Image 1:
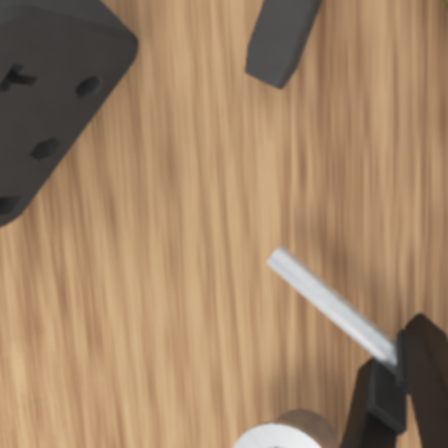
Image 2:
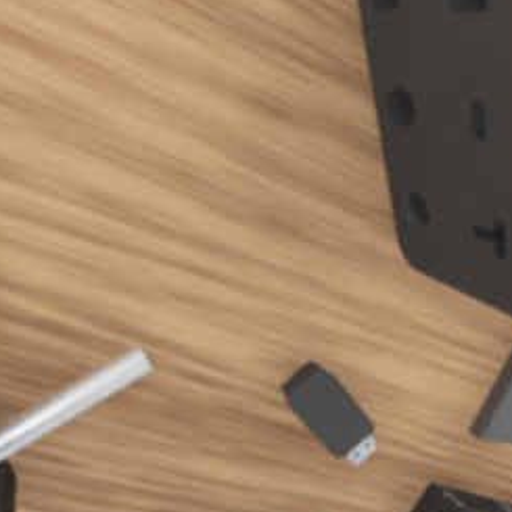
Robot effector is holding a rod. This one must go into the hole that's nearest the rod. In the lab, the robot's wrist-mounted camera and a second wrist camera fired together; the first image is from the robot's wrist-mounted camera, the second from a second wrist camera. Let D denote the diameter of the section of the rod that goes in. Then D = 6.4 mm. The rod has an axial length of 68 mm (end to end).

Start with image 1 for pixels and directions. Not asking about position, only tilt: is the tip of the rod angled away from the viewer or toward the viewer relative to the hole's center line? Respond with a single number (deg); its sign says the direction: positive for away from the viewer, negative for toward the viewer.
2
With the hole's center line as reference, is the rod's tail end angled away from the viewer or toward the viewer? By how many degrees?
Toward, 2°
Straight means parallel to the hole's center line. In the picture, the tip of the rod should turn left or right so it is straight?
right
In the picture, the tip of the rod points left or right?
left
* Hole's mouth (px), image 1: x=89, y=88
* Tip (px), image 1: x=275, y=254
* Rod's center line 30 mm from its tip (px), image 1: x=364, y=332
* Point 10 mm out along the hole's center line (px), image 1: x=117, y=116
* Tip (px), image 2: x=143, y=357
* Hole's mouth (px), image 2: x=415, y=209
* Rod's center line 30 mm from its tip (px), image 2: x=20, y=430
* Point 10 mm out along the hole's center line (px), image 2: x=372, y=230
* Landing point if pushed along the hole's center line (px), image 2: x=412, y=223
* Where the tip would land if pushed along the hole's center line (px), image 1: x=102, y=77
